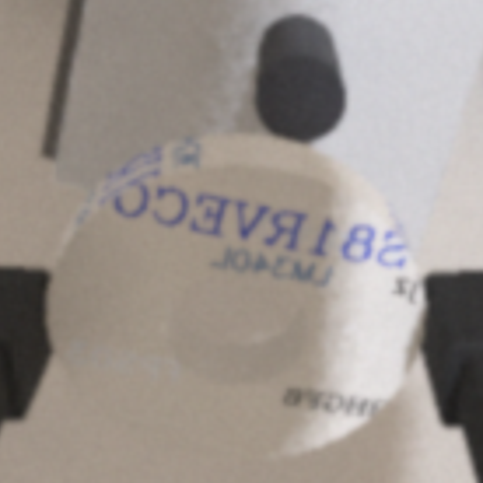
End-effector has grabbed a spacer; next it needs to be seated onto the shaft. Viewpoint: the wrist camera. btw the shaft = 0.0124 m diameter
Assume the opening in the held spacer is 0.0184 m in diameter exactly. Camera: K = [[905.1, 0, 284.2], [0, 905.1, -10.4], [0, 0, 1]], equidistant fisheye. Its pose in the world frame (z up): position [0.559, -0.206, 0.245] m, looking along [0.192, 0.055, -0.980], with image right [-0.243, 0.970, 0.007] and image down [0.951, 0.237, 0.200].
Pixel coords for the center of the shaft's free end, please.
(300, 100)
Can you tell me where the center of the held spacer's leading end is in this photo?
(235, 292)
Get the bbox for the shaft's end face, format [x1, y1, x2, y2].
[254, 55, 346, 143]
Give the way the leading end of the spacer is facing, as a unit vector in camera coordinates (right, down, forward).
[-0.05, -0.28, 0.96]
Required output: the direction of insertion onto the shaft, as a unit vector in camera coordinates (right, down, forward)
[-0.01, -0.20, 0.98]
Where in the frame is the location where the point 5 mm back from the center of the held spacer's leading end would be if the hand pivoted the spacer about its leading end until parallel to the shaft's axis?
(234, 312)
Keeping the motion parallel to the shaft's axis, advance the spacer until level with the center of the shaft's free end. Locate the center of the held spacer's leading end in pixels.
(238, 262)
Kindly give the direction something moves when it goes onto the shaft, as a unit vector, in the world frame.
[0.00, 0.00, -1.00]
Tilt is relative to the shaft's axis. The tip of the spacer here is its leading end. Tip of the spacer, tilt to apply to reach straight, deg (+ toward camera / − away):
-5°
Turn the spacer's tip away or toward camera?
away
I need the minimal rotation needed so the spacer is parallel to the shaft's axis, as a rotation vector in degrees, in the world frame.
[3, -4, 0]
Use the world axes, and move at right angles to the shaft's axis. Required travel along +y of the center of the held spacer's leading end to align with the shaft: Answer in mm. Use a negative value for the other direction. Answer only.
2.5
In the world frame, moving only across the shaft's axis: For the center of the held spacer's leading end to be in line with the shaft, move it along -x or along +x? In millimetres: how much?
-x, 25.9 mm
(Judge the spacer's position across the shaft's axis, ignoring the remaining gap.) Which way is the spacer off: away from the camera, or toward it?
away
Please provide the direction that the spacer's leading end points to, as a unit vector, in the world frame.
[-0.07, -0.06, -1.00]
